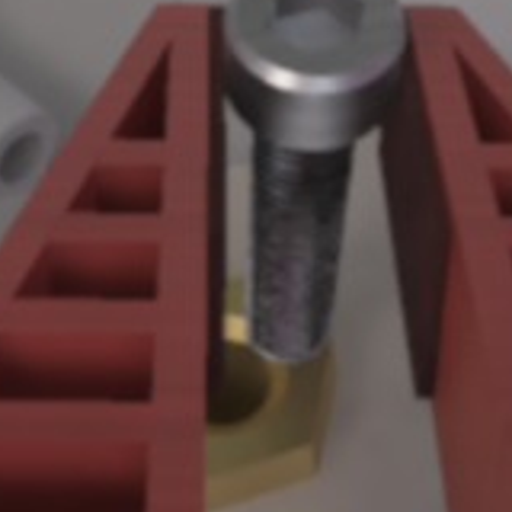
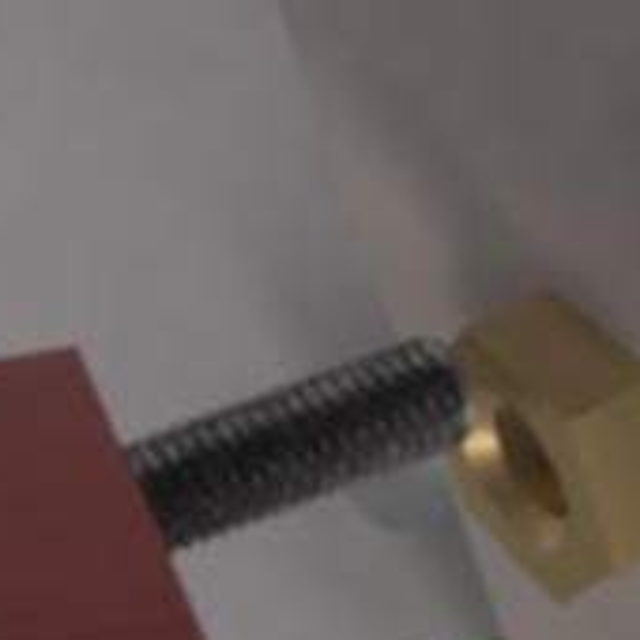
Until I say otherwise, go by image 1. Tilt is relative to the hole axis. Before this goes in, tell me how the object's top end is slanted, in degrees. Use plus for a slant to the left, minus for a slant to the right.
-7°

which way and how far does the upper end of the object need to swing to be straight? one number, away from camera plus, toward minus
+2°

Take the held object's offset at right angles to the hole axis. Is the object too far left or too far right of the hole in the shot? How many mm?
Right, 8.1 mm

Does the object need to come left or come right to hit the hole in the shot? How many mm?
Left, 8.1 mm

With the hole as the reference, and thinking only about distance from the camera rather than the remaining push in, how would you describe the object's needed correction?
Closer to the camera
